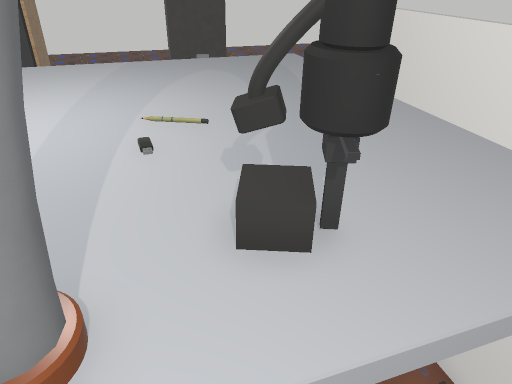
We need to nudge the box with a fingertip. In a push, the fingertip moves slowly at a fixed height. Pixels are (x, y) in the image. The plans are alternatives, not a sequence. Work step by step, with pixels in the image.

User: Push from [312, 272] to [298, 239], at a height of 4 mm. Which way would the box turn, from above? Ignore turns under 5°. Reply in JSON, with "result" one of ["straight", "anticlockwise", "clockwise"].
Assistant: Center of mass: [275, 205]
Looking along the push, its line passes 17 mm right of the center of mass.
Pushing on the right turns it counterclockwise.
Answer: {"result": "anticlockwise"}

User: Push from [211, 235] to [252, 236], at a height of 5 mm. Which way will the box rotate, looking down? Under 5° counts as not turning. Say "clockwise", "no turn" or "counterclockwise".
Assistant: Center of mass: [275, 205]
Looking along the push, its line passes 21 mm right of the center of mass.
Pushing on the right turns it counterclockwise.
Answer: counterclockwise

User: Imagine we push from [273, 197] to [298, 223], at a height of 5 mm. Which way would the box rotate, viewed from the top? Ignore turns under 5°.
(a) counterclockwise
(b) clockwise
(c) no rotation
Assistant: Center of mass: [275, 205]
Looking along the push, its line passes 22 mm left of the center of mass.
Pushing on the left turns it clockwise.
Answer: b
